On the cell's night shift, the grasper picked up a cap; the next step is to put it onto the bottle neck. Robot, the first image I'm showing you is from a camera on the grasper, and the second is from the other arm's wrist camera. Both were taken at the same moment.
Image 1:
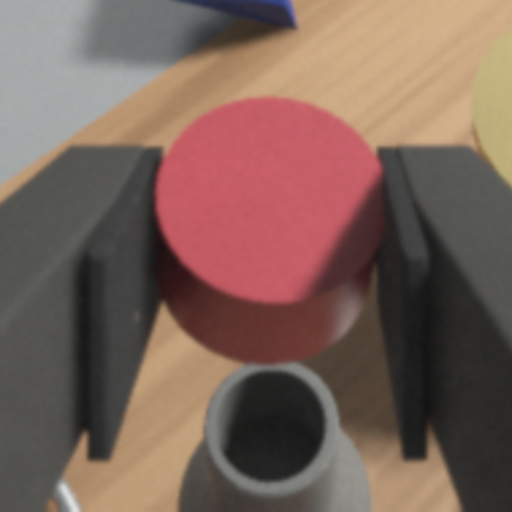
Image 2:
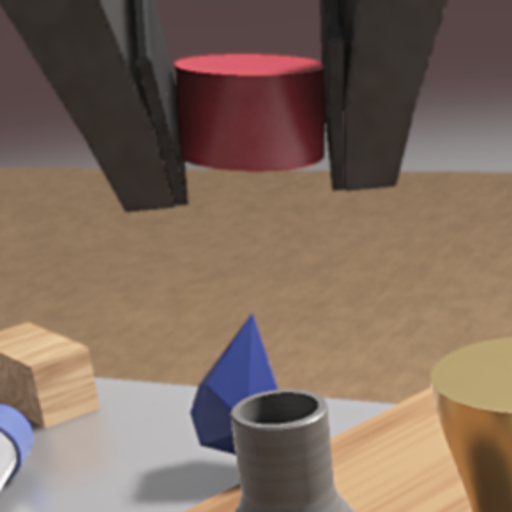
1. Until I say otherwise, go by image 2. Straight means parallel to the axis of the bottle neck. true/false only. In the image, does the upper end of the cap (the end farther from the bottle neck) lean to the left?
false
